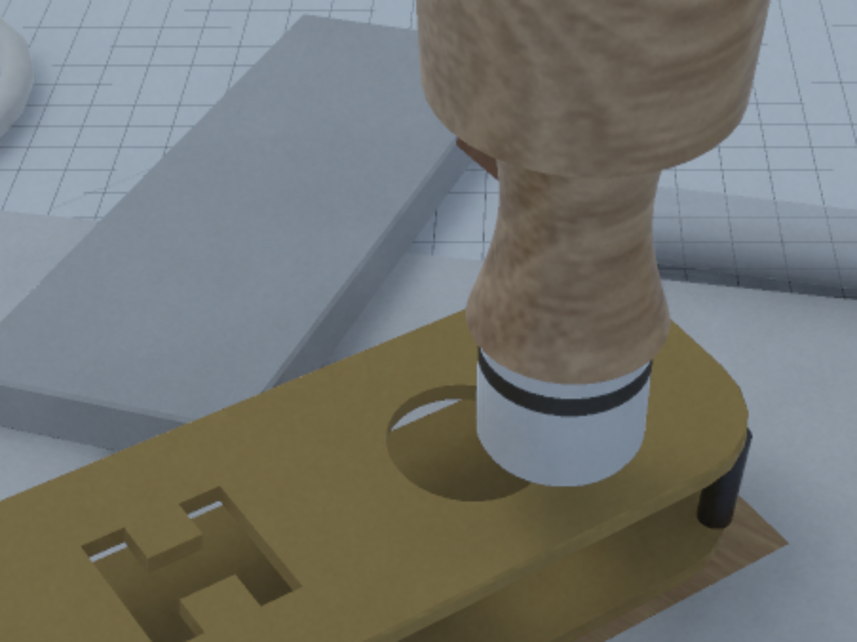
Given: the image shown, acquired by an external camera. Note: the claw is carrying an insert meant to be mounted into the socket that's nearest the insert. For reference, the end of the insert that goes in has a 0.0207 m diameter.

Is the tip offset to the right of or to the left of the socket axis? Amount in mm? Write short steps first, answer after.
Tip at (559, 428), socket at (467, 441)
Gap along the axis ≈ 10.9 mm
Pushed straight in, it lands at (549, 490)
Its miss has a component of 88.1 px to the right
Scale that way ≈ 7.9 px/mm
Offset = 88.1 / 7.9 = 11.2 mm
Answer: Right, 11.2 mm
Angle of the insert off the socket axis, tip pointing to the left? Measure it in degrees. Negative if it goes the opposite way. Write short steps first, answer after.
Tip at (559, 428)
50 mm back along its center line: (584, 94)
If it were straight, that would be at (613, 97)
The difference has a component of 29.8 px to the left
At about 9.34 px/mm, that's 29.8 / 9.34 = 3.2 mm
Its rear end leans asin(3.2 / 50) = 4° that way, so its tip points to the right
Answer: -4
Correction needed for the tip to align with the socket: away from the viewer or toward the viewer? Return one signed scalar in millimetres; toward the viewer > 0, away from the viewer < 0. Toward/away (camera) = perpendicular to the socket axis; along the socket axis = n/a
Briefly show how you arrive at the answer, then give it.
Tip at (559, 428), socket at (467, 441)
Gap along the axis ≈ 10.9 mm
Pushed straight in, it lands at (549, 490)
Its miss has a component of 36.4 px toward the viewer
Scale that way ≈ 5.65 px/mm
Offset = 36.4 / 5.65 = 6.4 mm
Answer: -6.4
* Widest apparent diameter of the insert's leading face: 161 px
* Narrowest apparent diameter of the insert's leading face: 112 px
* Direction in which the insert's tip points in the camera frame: [-0.04, 0.77, 0.64]
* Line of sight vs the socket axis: 45°
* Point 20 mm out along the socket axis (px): (482, 325)
